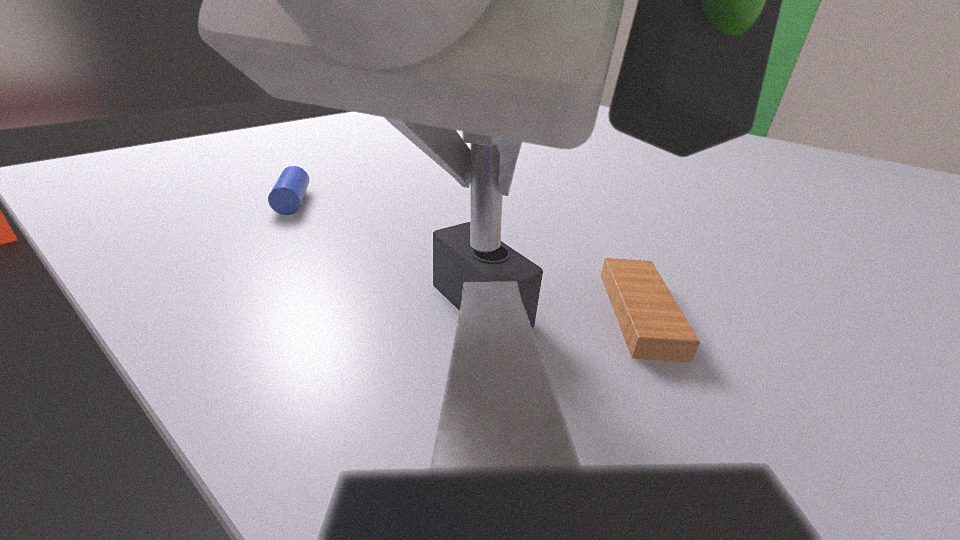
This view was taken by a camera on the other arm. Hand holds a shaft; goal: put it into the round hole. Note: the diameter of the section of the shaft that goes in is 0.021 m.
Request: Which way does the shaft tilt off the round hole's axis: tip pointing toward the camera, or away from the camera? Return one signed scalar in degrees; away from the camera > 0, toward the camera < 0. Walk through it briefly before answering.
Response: Tip at (485,246)
50 mm back along its center line: (486,176)
If it were straight, that would be at (490,177)
The difference has a component of 0.9 px away from the camera
At about 0.55 px/mm, that's 0.9 / 0.55 = 1.6 mm
Its top leans asin(1.6 / 50) = 2° that way, so its tip points toward the camera
=> -2
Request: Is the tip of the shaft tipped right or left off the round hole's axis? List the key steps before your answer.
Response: Tip at (485,246)
50 mm back along its center line: (486,176)
If it were straight, that would be at (490,177)
The difference has a component of 3.5 px left
At about 1.58 px/mm, that's 3.5 / 1.58 = 2.2 mm
Its top leans asin(2.2 / 50) = 3° that way, so its tip points right
=> Right
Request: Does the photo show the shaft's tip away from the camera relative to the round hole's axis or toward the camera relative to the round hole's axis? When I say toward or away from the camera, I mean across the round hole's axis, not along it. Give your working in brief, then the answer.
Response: Tip at (485,246), round hole at (491,252)
Gap along the axis ≈ 14.0 mm
Pushed straight in, it lands at (484,263)
Its miss has a component of 12.4 px toward the camera
Scale that way ≈ 0.7 px/mm
Offset = 12.4 / 0.7 = 17.7 mm
=> Toward
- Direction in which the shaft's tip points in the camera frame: [-0.01, 0.87, 0.50]
